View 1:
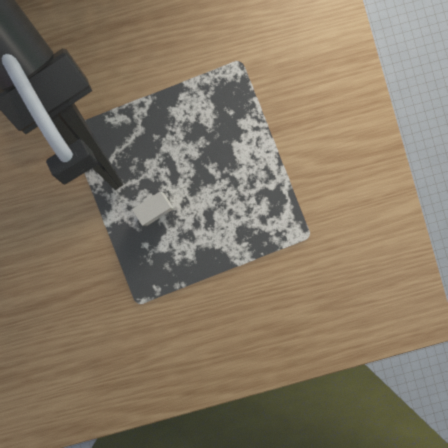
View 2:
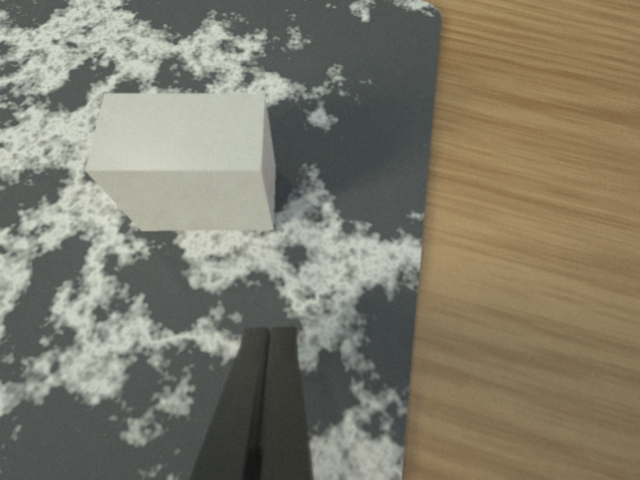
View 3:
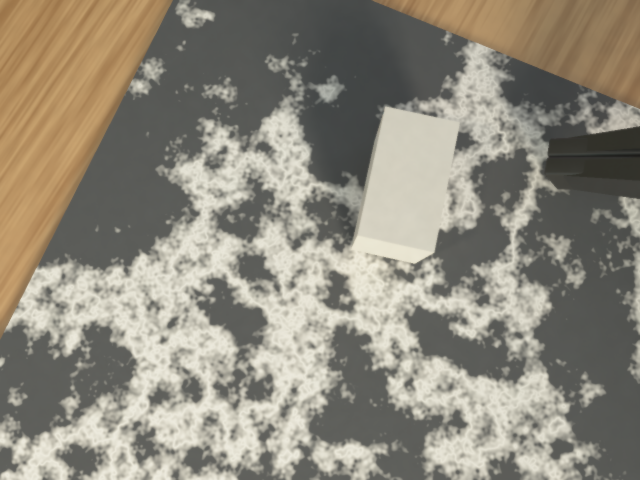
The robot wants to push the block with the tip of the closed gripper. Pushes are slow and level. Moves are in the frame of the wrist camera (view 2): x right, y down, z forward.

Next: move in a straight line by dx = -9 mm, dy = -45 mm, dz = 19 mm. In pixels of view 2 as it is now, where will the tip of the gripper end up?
(248, 189)

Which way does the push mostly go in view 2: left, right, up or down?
up

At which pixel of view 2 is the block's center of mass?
(197, 168)

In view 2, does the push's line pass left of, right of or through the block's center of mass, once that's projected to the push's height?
Right of it

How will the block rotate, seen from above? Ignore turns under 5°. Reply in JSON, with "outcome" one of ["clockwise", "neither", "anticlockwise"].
{"outcome": "anticlockwise"}

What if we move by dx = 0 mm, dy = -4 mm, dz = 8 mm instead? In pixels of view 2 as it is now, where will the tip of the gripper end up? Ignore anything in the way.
(275, 329)

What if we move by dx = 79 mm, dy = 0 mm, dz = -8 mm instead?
(593, 360)
